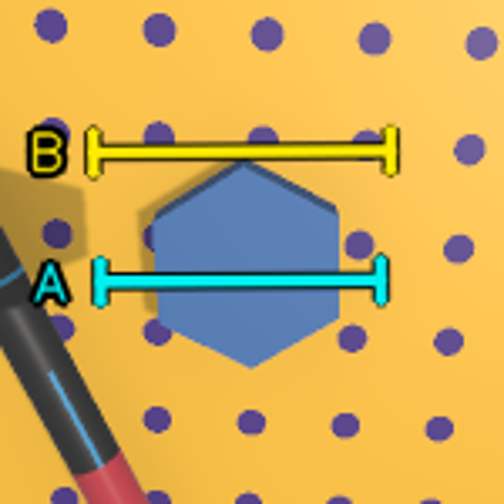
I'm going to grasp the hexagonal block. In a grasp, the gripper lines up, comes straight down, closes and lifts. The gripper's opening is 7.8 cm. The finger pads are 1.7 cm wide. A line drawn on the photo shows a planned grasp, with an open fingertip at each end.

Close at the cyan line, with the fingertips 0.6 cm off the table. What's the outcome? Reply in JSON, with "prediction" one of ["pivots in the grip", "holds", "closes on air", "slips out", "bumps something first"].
{"prediction": "holds"}
